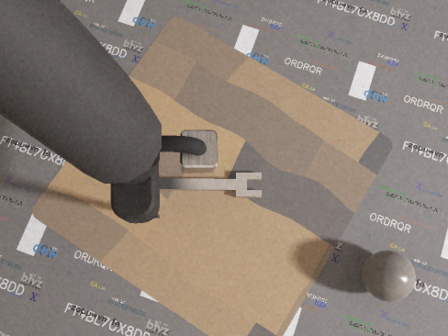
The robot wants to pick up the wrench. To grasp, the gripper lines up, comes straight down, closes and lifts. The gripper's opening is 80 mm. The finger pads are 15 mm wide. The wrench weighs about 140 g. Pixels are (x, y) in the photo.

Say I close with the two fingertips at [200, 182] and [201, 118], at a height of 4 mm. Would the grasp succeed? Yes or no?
No
